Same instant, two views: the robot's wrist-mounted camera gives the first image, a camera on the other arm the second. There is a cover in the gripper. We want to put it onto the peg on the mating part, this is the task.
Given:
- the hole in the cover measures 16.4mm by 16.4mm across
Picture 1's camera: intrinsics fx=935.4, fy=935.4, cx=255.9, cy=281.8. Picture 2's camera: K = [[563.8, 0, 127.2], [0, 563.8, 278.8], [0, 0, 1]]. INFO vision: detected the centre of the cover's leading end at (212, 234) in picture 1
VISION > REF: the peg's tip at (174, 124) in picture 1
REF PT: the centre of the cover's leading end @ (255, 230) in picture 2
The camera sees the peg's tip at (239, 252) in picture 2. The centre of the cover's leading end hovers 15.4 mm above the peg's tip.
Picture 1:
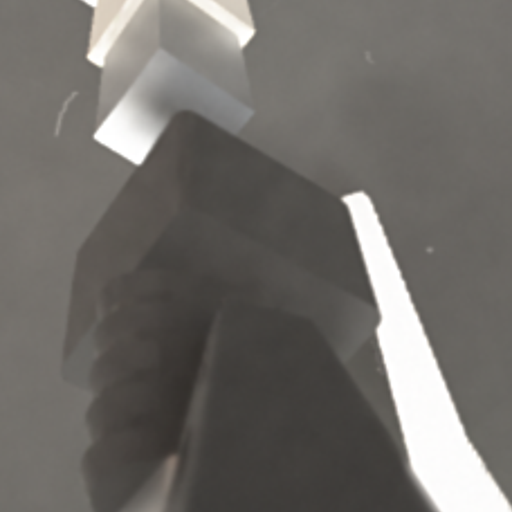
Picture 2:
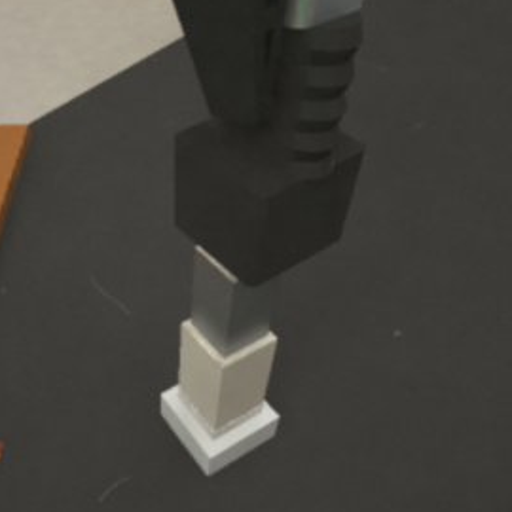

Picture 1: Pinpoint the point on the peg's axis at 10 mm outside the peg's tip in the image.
(176, 157)

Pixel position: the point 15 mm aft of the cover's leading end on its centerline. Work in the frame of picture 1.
(217, 302)

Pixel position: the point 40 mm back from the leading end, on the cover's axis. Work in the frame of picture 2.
(278, 57)

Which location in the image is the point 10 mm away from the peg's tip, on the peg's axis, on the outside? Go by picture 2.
(243, 222)

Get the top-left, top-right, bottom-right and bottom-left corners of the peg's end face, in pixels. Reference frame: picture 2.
(195, 246), (243, 225), (284, 258), (233, 283)

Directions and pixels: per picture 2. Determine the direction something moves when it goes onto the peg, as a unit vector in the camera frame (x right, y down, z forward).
[0.04, 0.72, 0.70]

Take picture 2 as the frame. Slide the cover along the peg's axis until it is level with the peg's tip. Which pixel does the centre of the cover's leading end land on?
(247, 278)

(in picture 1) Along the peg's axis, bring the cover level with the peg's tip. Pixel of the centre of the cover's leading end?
(207, 178)

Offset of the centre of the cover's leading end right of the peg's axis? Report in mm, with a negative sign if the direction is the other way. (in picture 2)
3

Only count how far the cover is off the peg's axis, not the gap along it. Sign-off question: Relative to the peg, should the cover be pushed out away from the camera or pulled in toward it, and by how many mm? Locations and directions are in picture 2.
Out away from the camera, 9 mm

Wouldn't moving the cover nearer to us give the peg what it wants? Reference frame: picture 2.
No

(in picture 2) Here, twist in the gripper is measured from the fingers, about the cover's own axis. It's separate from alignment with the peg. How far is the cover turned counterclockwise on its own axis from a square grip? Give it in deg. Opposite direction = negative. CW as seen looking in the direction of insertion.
-18

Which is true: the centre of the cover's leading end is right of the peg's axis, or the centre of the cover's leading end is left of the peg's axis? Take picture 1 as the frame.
Right

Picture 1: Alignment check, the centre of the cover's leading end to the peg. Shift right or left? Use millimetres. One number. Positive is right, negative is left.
-4
